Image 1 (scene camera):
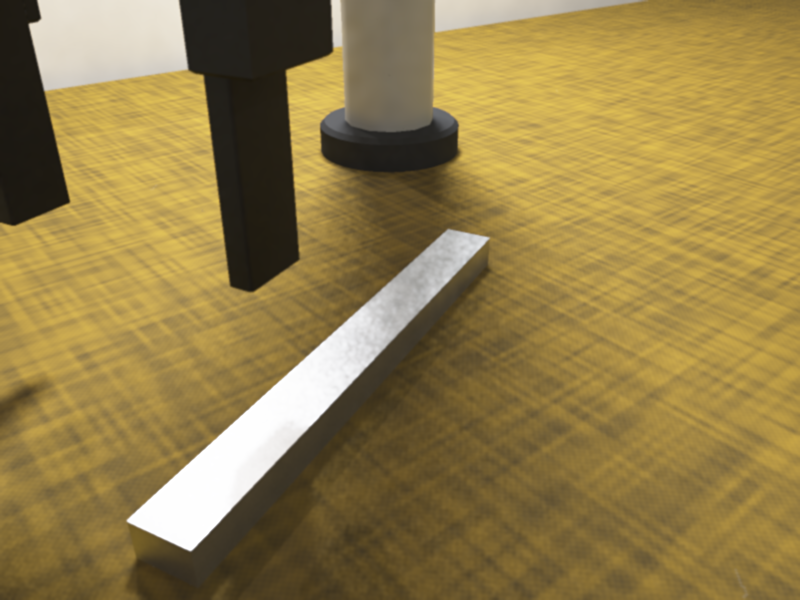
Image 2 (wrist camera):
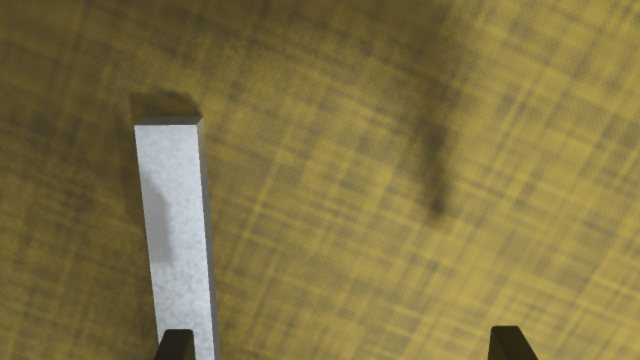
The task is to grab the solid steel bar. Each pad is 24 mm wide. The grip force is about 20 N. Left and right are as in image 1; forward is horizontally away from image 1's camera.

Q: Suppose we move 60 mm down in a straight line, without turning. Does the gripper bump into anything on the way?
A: Yes.
